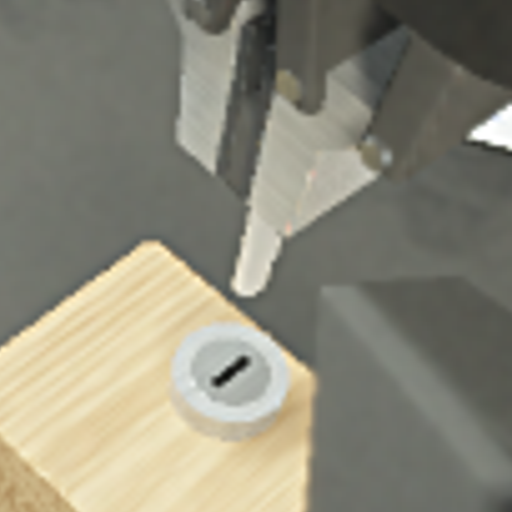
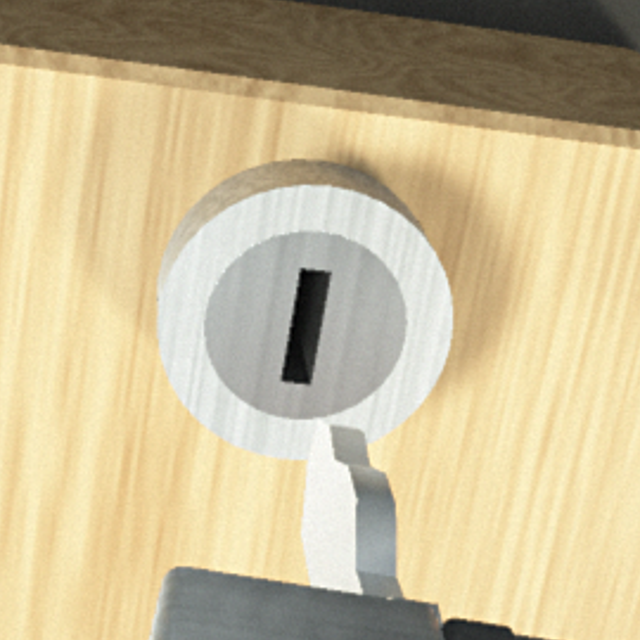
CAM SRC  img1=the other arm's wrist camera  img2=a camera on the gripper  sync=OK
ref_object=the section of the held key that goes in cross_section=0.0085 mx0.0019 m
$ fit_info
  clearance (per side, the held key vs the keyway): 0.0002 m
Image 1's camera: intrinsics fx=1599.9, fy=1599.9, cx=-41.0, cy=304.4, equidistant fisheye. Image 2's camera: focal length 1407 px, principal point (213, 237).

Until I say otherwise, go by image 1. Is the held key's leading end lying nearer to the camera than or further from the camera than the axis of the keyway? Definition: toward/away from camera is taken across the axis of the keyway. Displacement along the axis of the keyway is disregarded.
further
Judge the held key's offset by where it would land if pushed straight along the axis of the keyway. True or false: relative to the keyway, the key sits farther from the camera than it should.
True
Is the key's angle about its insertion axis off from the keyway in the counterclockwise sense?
No.
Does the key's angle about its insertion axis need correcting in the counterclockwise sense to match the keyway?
Yes.
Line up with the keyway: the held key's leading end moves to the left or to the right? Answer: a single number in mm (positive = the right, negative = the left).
0
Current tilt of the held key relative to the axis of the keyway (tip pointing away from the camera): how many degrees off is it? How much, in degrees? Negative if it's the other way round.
0
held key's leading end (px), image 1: (252, 289)
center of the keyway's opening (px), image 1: (231, 371)
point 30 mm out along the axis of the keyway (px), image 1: (256, 270)
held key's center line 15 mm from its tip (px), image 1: (266, 234)
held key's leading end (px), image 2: (329, 443)
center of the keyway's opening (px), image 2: (305, 327)
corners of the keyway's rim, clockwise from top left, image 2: (300, 267), (331, 271), (311, 385), (280, 381)
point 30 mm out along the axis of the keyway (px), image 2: (363, 553)
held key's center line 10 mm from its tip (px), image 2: (353, 537)
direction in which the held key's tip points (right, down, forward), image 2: [-0.04, -0.32, 0.95]
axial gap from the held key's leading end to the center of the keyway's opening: 22 mm
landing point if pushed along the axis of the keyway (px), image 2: (294, 299)
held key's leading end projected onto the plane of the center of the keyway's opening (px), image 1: (234, 361)
